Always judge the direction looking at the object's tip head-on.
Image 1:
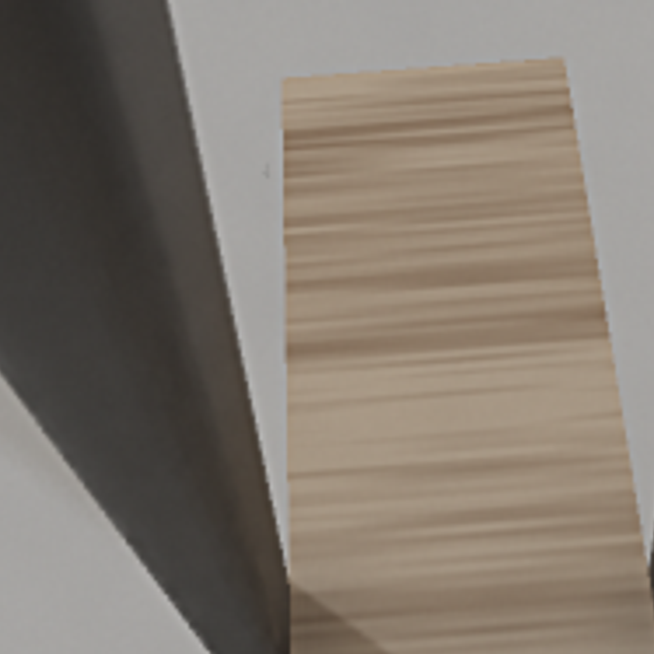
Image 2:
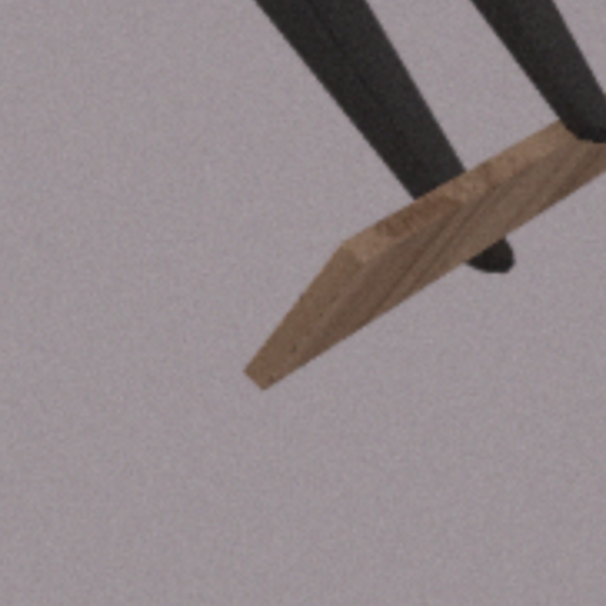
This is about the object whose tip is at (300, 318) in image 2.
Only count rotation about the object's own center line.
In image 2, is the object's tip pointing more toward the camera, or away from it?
Toward
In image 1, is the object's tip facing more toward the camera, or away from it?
Away
